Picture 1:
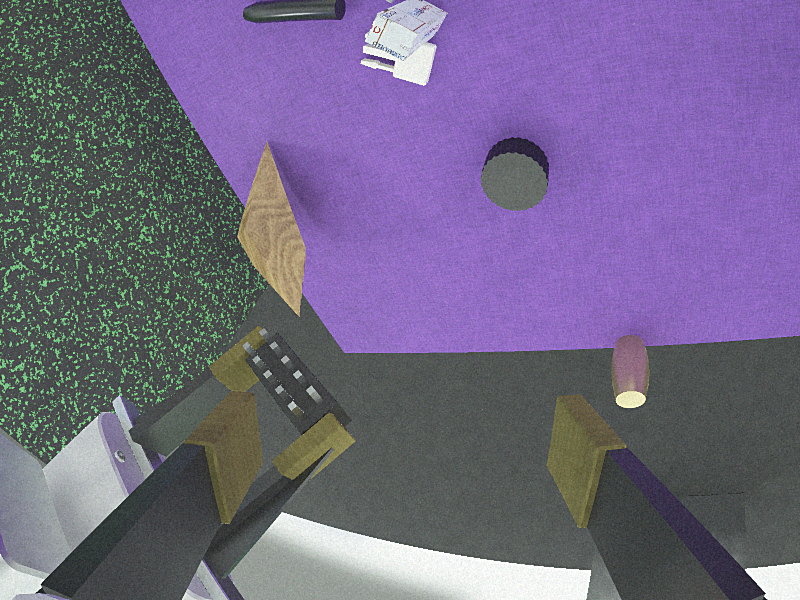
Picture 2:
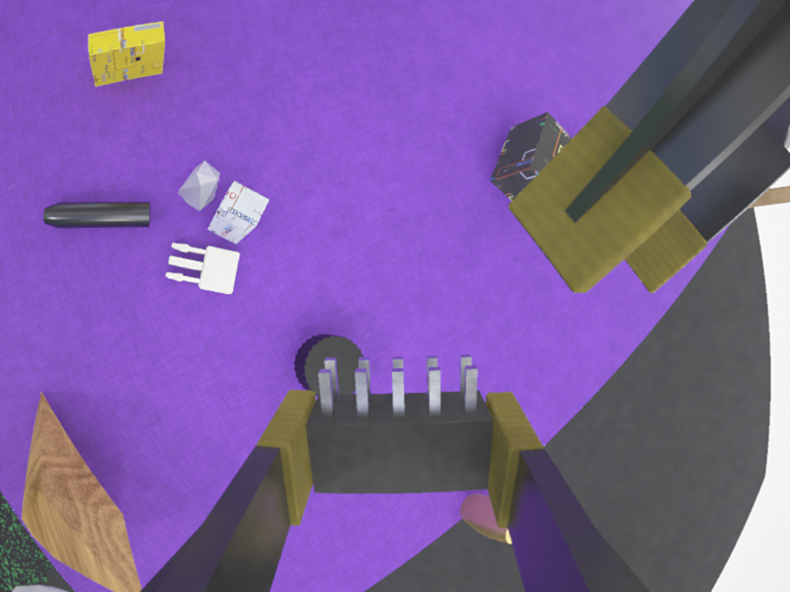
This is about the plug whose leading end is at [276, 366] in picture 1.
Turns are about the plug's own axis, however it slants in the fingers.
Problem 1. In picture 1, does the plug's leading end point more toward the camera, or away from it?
Toward
